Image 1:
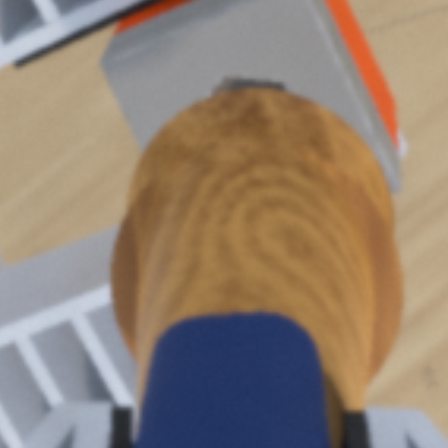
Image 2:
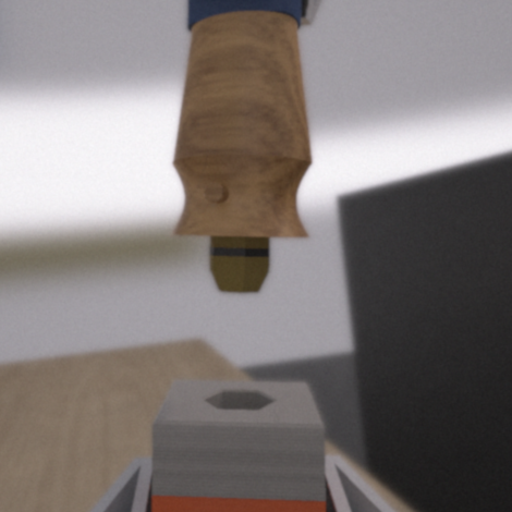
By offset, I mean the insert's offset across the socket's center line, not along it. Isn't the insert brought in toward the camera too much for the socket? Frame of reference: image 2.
No
